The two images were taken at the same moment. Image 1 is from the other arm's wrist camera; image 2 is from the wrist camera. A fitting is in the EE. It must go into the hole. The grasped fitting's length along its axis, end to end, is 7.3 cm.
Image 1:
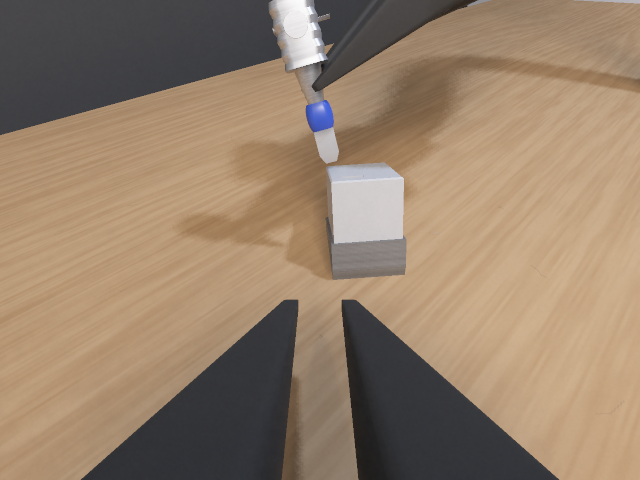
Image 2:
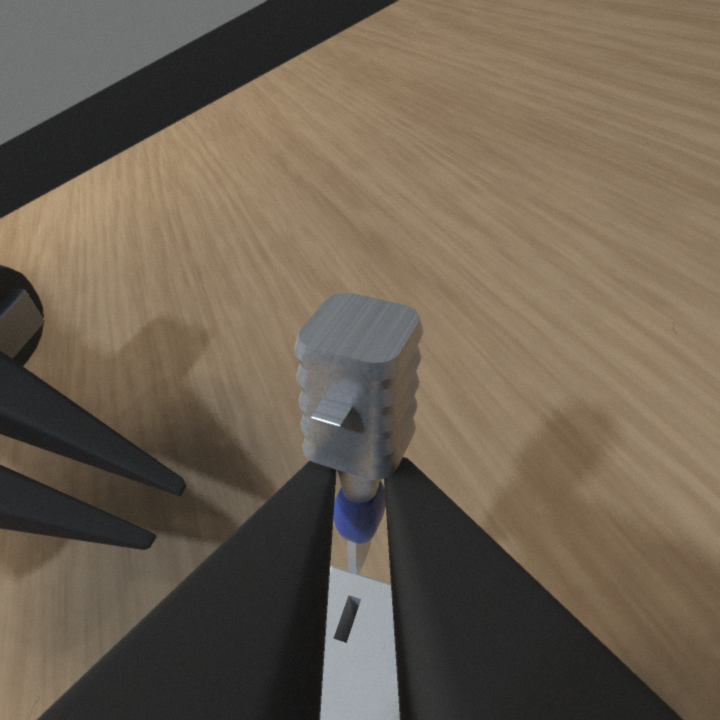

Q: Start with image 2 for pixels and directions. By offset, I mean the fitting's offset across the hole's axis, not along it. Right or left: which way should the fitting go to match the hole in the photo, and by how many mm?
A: Left, 6.2 mm

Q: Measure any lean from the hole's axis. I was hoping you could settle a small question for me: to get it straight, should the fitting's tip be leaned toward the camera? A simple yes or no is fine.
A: No

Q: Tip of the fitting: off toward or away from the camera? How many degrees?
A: Toward, 9.1°

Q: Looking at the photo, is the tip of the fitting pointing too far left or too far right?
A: It's pointing too far left.

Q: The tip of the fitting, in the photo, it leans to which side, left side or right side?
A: left

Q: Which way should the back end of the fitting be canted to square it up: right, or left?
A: It should be canted left.

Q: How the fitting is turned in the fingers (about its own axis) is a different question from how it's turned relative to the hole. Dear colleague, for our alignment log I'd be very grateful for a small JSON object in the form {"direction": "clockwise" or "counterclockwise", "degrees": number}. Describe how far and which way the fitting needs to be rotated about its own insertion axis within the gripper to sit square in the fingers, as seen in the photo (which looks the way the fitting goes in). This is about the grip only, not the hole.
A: {"direction": "counterclockwise", "degrees": 22.7}

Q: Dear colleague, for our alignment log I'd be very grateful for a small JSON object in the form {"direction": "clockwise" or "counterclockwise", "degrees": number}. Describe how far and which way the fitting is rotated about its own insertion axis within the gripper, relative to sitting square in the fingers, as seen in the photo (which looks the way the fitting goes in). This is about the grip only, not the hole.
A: {"direction": "clockwise", "degrees": 22.7}

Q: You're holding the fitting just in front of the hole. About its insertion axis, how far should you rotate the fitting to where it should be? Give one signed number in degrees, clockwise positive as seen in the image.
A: -3.2°

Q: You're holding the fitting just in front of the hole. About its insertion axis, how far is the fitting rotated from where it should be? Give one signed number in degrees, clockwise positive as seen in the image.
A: +3.2°

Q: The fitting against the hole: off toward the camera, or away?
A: away
